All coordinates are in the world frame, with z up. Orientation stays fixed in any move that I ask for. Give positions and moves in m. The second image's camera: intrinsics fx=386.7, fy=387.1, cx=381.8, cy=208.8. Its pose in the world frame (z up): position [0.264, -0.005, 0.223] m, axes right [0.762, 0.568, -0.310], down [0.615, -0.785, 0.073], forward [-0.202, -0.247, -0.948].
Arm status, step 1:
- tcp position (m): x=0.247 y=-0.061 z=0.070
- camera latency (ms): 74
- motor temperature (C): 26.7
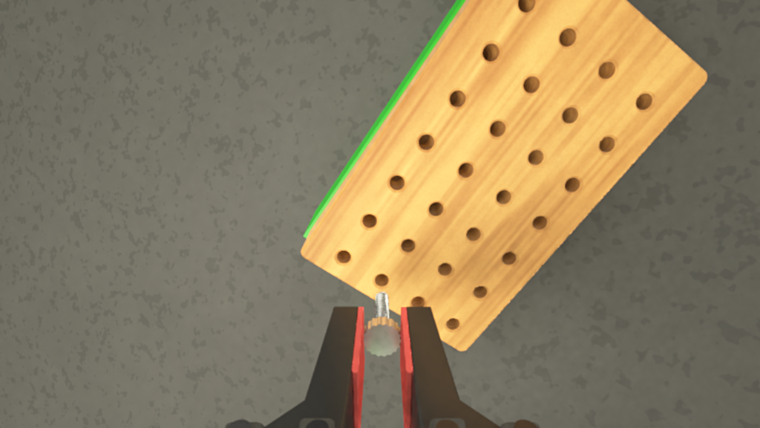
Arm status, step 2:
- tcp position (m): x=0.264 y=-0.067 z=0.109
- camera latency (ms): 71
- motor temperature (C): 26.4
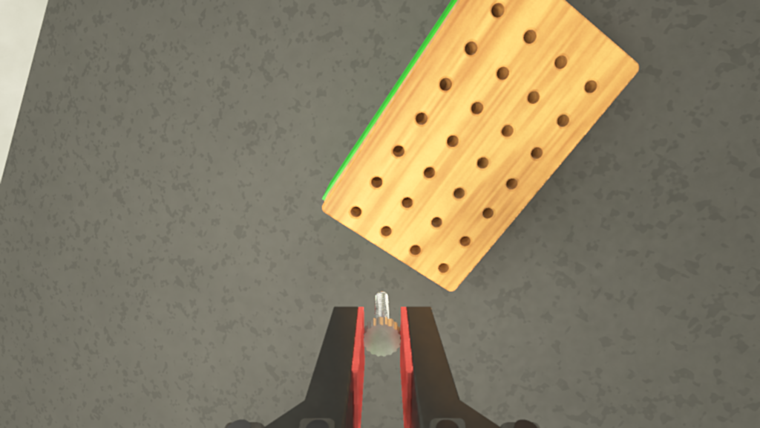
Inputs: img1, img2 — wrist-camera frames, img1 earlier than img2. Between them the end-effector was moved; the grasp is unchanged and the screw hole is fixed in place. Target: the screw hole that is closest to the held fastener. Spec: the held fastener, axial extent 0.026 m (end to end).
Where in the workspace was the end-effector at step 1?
x=0.247 y=-0.061 z=0.070
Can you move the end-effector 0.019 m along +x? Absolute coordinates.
x=0.283 y=-0.067 z=0.109
